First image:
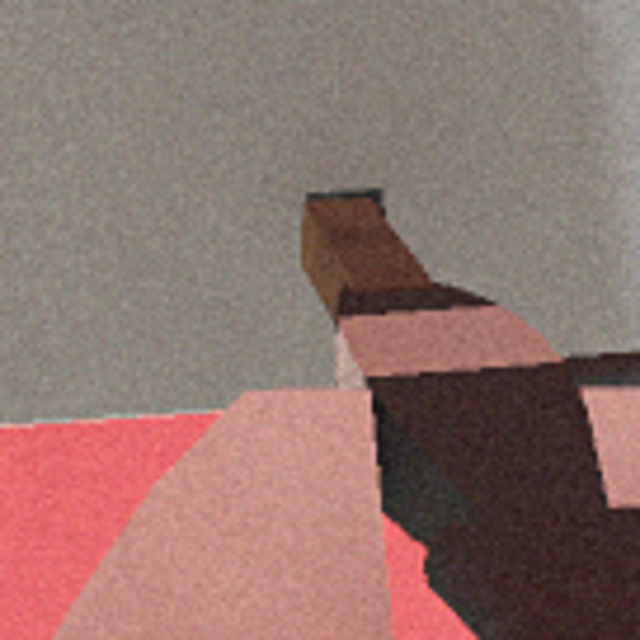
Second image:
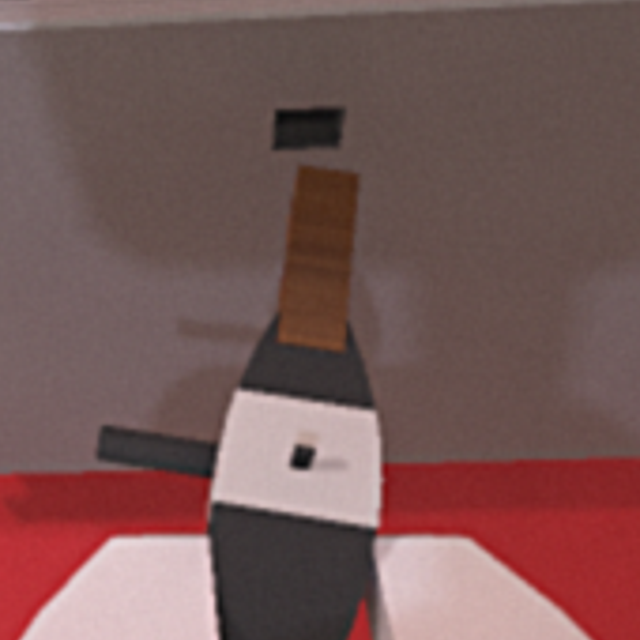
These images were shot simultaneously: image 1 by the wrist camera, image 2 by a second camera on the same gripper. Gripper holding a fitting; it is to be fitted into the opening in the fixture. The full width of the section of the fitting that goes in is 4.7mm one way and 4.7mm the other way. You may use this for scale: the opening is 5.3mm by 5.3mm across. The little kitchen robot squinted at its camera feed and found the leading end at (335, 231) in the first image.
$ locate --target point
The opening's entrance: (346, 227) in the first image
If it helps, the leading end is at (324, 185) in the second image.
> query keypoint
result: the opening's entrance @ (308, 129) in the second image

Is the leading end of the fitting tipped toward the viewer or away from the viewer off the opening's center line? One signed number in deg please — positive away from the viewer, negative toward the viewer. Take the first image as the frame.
-2
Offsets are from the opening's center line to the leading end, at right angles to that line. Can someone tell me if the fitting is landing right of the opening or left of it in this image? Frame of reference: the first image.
It's landing left of it.
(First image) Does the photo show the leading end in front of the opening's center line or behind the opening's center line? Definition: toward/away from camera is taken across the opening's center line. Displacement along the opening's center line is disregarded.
In front
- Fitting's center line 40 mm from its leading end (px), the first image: (543, 545)
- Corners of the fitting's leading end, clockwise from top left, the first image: (301, 200), (369, 196), (367, 260), (300, 265)
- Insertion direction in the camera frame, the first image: [0.00, -0.25, 0.97]
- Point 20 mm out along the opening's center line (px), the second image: (331, 359)
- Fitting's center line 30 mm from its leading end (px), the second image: (285, 556)
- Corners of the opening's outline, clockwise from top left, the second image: (275, 110), (345, 107), (339, 147), (272, 150)
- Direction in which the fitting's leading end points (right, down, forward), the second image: [0.17, -0.85, 0.50]
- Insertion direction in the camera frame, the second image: [0.00, -0.86, 0.51]
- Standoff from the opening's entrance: 0.0043 m
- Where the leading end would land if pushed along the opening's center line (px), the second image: (320, 139)
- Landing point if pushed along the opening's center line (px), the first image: (331, 208)
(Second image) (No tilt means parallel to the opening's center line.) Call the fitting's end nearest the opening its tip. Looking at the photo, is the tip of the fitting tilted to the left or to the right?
To the right.
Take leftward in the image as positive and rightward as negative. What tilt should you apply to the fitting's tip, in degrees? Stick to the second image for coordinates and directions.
10°
